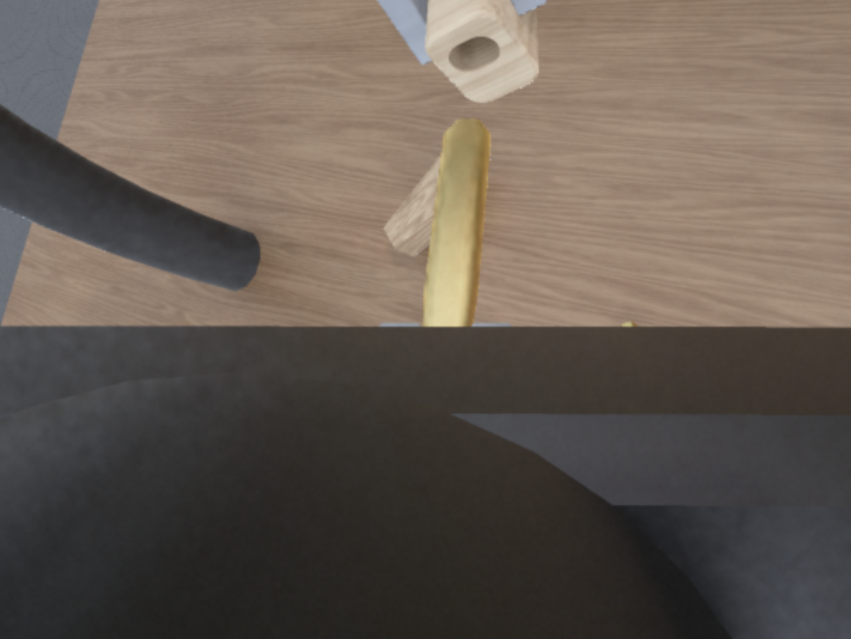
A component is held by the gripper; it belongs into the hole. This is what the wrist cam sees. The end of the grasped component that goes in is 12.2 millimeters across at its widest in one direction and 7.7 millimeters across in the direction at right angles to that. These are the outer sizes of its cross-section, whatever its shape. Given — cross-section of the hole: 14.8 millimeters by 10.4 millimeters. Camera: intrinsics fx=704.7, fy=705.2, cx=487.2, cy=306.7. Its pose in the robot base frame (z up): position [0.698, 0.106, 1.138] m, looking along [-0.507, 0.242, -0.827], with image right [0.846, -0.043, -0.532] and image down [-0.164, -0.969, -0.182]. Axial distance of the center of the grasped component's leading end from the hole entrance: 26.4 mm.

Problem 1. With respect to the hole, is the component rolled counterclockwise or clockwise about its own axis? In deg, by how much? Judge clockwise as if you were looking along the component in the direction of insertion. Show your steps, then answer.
Across its leading end, its midline runs from [454, 126] to [482, 124]
Matched to the hole, that would run from [456, 129] to [480, 120]
So it's rolled about 24° clockwise
Answer: 24 deg clockwise

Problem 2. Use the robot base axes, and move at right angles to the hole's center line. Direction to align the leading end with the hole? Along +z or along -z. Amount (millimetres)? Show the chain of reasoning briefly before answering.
Move right ≈ 1.1 mm, along [0.83, -0.06, -0.56]
Move to the far side ≈ 1.7 mm, along [-0.56, -0.22, -0.80]
z: 1.1 × -0.56 + 1.7 × -0.8 = -2.0 mm
Answer: 2.0 mm -z

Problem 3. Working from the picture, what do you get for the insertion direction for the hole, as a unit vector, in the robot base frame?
[-0.08, 0.97, -0.22]

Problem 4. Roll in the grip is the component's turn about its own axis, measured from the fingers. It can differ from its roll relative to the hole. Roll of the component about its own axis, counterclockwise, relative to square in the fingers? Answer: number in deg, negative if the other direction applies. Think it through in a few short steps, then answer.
Across its leading end, its midline runs from [454, 126] to [482, 124]
Square in the fingers, that would run from [454, 124] to [482, 125]
So it's rolled about 8° counterclockwise
Answer: 8

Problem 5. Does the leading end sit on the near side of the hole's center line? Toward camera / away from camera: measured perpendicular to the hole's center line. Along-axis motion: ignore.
Yes

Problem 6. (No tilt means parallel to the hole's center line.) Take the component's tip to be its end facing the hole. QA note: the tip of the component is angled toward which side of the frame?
Right

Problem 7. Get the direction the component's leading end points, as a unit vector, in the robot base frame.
[-0.04, 0.96, -0.26]

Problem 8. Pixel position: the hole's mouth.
[474, 54]

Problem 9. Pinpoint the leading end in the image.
[468, 125]

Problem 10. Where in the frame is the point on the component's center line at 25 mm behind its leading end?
[460, 205]

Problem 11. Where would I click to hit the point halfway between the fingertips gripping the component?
[446, 352]

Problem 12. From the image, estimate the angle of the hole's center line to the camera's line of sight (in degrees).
43

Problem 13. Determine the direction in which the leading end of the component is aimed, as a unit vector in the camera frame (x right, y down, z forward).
[0.07, -0.88, 0.47]

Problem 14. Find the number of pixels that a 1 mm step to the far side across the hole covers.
2.8

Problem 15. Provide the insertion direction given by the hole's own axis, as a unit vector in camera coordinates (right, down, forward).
[0.01, -0.89, 0.45]

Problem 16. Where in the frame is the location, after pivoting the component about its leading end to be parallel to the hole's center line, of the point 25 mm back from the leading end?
[466, 206]

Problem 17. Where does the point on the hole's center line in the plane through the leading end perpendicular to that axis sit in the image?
[472, 130]

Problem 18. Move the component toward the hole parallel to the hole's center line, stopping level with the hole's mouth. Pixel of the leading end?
[470, 49]
